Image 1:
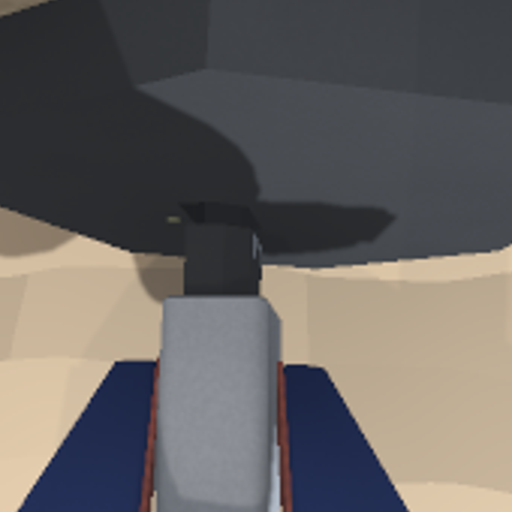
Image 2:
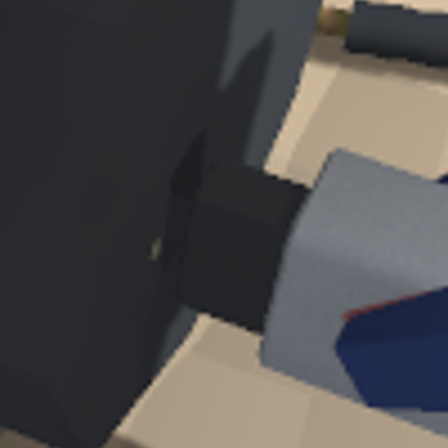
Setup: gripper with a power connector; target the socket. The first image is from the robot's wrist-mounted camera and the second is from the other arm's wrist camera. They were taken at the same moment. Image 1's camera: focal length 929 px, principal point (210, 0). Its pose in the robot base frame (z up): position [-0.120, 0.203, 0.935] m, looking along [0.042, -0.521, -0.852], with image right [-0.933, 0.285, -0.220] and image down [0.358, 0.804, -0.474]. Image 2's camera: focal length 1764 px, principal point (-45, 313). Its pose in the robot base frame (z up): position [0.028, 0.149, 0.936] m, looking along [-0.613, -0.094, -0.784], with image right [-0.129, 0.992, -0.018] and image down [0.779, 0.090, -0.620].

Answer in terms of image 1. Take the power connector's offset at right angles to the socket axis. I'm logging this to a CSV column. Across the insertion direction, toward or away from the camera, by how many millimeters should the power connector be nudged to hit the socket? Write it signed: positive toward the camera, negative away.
3
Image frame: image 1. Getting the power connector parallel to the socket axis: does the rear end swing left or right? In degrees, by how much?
Left, 1°
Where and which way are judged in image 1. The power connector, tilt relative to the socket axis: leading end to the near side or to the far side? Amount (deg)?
Near side, 1°
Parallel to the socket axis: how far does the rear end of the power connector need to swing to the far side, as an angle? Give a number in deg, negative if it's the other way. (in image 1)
-1
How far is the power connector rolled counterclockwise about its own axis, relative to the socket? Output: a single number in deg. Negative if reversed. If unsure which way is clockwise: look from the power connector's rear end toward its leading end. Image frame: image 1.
-3
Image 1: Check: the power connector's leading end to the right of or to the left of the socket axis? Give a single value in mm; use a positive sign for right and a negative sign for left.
+1
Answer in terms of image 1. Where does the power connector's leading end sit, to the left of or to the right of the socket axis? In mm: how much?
Right, 1 mm
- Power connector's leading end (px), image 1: (226, 236)
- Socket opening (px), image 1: (222, 218)
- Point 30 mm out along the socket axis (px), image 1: (213, 425)
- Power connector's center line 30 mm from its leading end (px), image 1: (221, 443)
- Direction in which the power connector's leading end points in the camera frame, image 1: [0.03, -0.89, 0.46]
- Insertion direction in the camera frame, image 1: [0.05, -0.88, 0.48]
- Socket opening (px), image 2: (184, 198)
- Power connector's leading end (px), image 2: (199, 222)
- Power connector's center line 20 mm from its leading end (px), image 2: (373, 286)
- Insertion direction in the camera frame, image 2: [-0.89, -0.35, 0.30]
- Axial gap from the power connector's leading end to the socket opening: 2 mm
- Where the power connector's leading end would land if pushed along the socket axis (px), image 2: (182, 216)
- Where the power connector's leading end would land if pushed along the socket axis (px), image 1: (226, 223)
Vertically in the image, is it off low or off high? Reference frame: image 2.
Low
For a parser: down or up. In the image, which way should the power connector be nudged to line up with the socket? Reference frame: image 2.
up
